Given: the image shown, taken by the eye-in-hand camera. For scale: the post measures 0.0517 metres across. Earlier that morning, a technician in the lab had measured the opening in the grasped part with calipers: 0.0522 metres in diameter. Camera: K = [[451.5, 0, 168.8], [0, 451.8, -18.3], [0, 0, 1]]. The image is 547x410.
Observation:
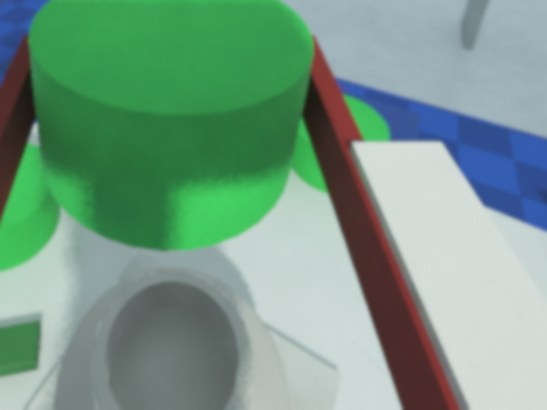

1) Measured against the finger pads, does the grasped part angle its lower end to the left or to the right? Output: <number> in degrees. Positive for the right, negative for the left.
-2.3

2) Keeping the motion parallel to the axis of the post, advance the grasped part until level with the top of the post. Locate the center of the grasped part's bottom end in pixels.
(167, 350)

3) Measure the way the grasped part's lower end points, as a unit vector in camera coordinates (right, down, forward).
[-0.04, 0.91, 0.40]

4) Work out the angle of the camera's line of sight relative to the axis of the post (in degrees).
25.3 degrees

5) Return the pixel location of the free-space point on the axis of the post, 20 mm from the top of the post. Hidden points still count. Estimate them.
(172, 312)

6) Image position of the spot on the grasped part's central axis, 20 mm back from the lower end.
(169, 64)

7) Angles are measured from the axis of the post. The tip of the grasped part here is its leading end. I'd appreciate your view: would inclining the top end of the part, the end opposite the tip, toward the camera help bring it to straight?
Yes

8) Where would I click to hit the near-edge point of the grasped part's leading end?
(165, 252)

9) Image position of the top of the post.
(172, 349)

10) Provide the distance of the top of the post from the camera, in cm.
18.6 cm

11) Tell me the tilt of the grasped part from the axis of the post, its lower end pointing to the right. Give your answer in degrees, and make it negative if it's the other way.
-2.3

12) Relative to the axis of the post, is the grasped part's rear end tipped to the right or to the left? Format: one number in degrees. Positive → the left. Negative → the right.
-2.3
